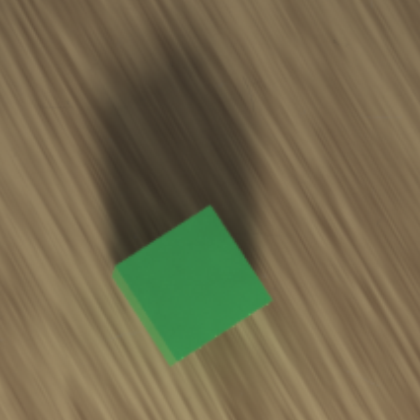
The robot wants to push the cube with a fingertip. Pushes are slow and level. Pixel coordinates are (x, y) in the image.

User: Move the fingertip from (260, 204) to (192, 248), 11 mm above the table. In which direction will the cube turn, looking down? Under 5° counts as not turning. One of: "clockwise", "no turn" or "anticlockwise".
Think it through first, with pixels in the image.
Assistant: In the image, it goes mostly left.
The center of mass is at (189, 288).
The push's line passes above the center of mass.
Pushing left, above the center of mass, turns it counterclockwise.
Answer: anticlockwise
